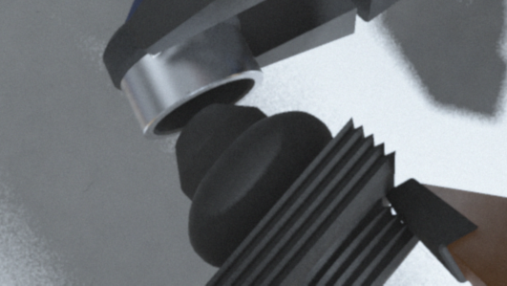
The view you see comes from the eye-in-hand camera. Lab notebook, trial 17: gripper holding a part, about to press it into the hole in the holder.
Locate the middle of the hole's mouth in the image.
(205, 107)

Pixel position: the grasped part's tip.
(199, 129)

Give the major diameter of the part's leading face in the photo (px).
65

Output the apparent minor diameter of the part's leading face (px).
24

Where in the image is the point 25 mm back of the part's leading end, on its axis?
(268, 193)

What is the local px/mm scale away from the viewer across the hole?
0.8

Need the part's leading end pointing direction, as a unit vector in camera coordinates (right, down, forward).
[-0.68, -0.57, 0.47]

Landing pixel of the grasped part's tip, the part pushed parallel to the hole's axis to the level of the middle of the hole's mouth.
(188, 107)

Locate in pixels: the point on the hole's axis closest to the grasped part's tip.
(215, 128)

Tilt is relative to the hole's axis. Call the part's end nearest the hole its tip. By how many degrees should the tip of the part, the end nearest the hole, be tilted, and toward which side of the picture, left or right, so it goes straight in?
19° to the right

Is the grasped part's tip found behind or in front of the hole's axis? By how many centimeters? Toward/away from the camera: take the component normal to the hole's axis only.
0.90 cm in front

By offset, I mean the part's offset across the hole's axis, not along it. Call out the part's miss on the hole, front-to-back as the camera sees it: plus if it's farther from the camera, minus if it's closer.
-9.0 mm

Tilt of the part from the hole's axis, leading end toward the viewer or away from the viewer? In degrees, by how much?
11° away

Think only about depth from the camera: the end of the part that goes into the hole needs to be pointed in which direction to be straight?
Toward the camera
